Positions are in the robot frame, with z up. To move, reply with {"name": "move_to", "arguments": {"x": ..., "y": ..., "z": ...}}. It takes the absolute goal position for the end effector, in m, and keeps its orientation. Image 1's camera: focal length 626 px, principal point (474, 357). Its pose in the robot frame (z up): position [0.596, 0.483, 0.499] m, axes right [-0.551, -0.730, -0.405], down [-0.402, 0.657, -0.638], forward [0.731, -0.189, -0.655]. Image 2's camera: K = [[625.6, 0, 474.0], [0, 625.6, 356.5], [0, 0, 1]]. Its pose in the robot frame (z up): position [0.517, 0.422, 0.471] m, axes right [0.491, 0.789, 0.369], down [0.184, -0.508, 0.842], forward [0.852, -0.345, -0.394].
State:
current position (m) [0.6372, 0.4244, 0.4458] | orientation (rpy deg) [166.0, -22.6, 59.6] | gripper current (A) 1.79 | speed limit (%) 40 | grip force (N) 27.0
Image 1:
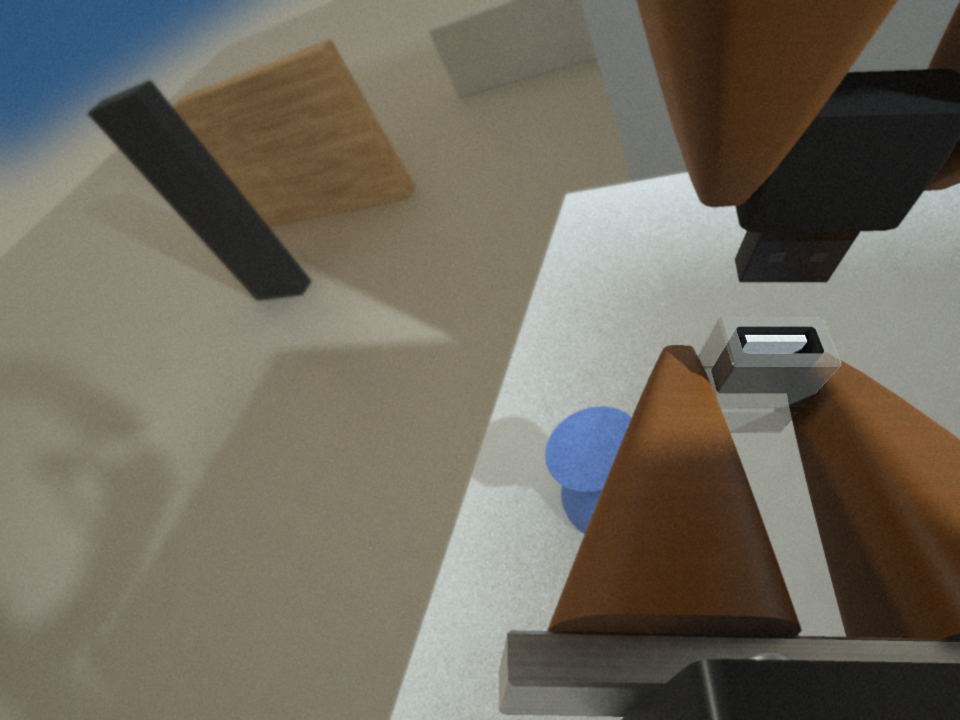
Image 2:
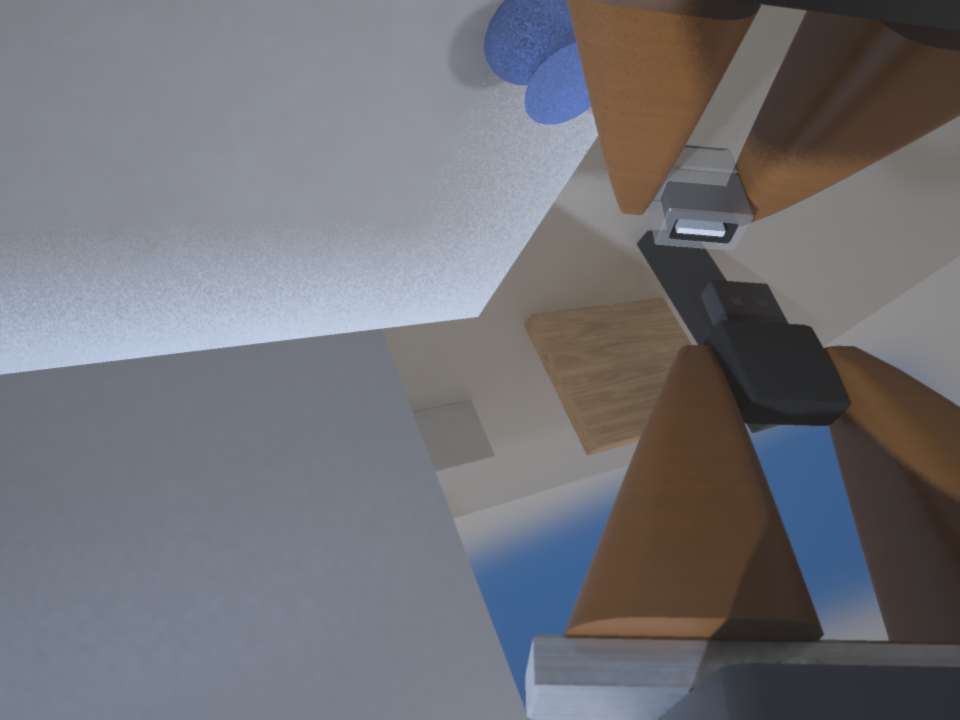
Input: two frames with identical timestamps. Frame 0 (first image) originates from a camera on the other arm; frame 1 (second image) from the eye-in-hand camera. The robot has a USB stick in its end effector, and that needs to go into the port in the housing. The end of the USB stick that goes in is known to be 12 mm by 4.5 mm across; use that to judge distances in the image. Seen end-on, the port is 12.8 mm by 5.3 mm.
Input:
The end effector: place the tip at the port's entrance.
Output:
{"name": "move_to", "arguments": {"x": 0.6376, "y": 0.4257, "z": 0.4319}}

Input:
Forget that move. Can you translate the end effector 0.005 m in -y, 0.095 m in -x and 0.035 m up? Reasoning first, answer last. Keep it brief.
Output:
Now at [0.6372, 0.4244, 0.4458]
Move by [-0.0950, -0.0050, 0.0350]
x: 0.6372 - 0.0950 = 0.5422
y: 0.4244 - 0.0050 = 0.4194
z: 0.4458 + 0.0350 = 0.4808
So: {"name": "move_to", "arguments": {"x": 0.5422, "y": 0.4194, "z": 0.4808}}
